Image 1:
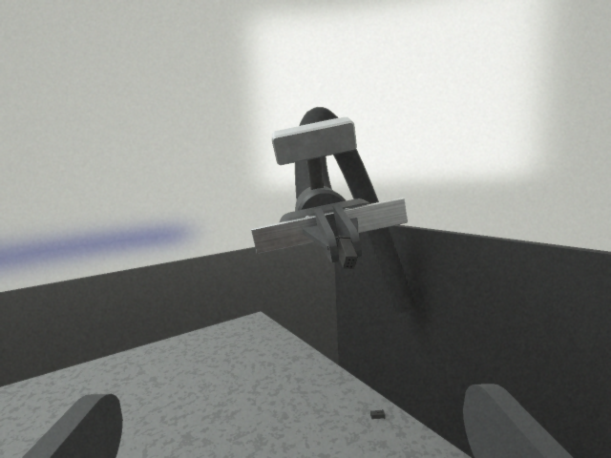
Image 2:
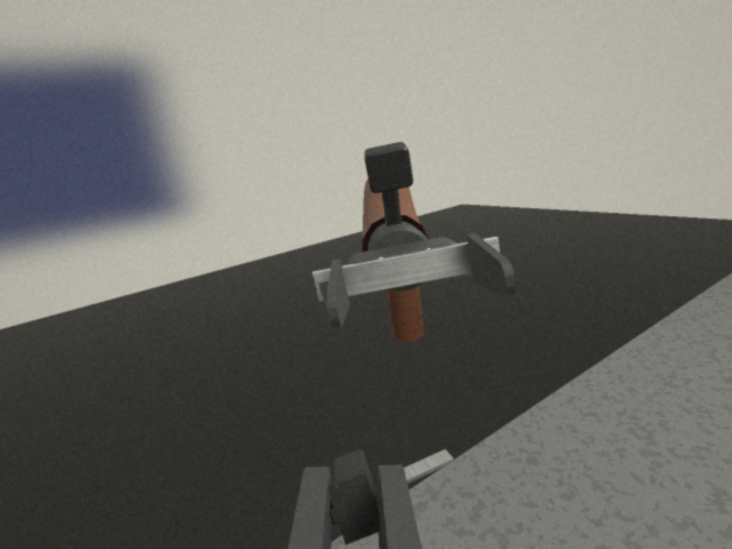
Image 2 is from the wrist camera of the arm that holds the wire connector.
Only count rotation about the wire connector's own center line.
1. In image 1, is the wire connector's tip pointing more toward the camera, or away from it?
toward
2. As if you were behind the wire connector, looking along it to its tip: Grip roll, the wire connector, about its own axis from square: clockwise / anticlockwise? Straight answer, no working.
anticlockwise
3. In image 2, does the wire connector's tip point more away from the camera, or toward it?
away
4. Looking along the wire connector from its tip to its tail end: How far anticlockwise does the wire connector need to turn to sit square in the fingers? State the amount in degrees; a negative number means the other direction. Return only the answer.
+18
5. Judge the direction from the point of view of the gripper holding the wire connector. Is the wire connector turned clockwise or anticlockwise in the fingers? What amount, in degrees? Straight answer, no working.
anticlockwise, 18 degrees
